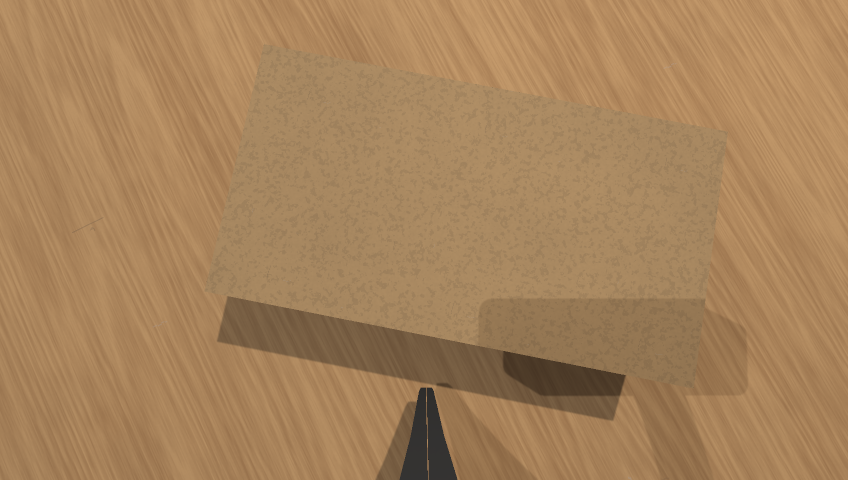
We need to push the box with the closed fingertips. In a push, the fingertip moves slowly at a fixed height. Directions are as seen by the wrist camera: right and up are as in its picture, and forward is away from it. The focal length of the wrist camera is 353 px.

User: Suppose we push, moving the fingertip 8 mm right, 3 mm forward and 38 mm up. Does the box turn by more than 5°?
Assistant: No

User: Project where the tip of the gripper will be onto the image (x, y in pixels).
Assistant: [449, 272]

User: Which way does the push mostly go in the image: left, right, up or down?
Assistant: up
